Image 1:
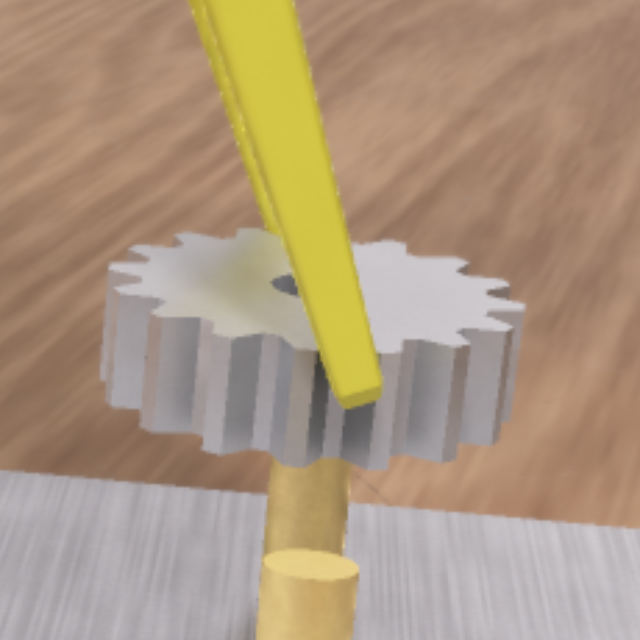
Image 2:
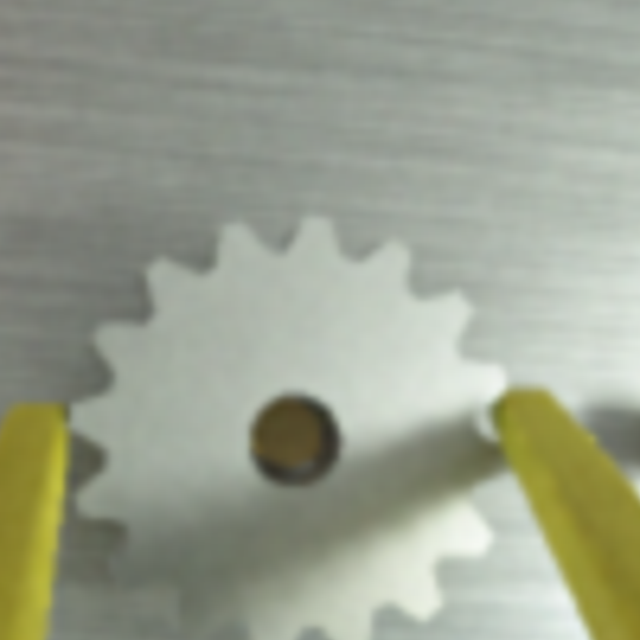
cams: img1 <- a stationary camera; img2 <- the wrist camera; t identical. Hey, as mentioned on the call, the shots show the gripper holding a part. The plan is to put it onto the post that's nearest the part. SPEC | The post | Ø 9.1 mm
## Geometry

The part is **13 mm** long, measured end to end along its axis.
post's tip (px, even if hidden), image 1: (316, 419)
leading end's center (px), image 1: (303, 397)
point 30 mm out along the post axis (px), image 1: (342, 153)
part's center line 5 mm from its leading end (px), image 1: (307, 355)
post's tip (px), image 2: (291, 424)
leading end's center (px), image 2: (277, 438)
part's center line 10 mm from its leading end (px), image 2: (290, 440)
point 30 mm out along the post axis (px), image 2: (313, 426)
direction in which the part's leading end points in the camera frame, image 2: [-0.11, 0.06, 0.99]
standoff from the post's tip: 2.0 mm
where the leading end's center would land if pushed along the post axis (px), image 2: (276, 438)
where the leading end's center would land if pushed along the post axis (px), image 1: (301, 414)

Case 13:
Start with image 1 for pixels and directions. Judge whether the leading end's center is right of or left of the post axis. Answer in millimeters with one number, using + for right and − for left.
-1.7

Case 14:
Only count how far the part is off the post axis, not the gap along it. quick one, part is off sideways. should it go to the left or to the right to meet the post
to the right

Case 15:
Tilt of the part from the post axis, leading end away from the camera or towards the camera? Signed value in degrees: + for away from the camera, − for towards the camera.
5

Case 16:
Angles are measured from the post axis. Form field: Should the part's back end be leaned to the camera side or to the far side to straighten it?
The back end should be leaned 5° to the far side.
